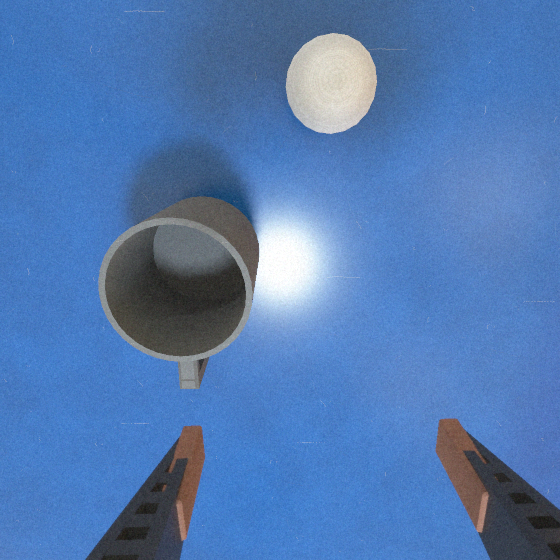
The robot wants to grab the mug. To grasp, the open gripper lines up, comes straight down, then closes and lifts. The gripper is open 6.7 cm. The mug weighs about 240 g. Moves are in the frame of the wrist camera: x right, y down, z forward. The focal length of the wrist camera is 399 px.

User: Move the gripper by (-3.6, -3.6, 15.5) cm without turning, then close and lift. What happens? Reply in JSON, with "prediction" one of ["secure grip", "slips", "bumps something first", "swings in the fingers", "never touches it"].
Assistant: {"prediction": "secure grip"}
